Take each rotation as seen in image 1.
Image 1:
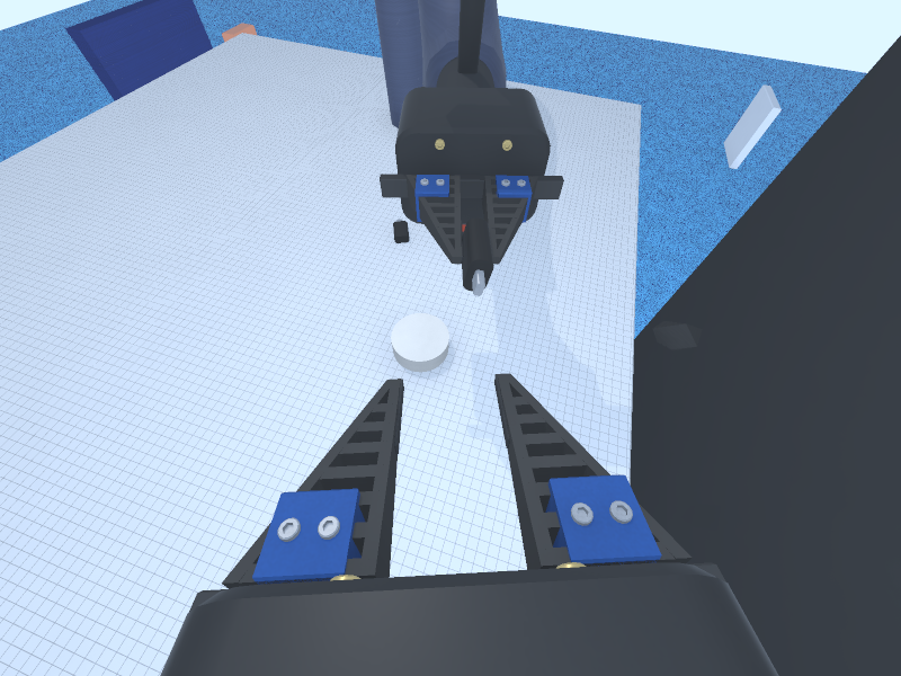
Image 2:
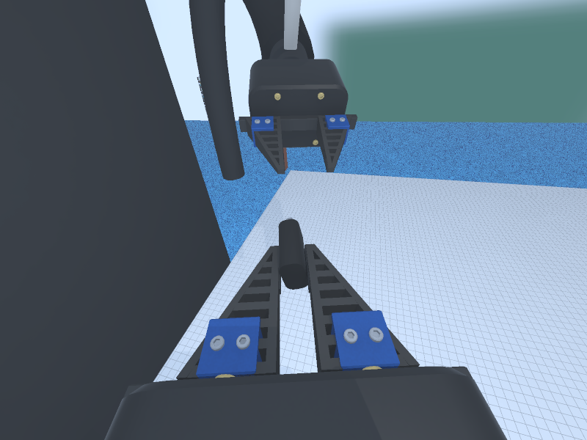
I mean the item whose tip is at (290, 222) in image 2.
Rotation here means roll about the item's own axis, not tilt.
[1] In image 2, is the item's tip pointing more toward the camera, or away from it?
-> away
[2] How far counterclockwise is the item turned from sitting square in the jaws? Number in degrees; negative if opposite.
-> -12
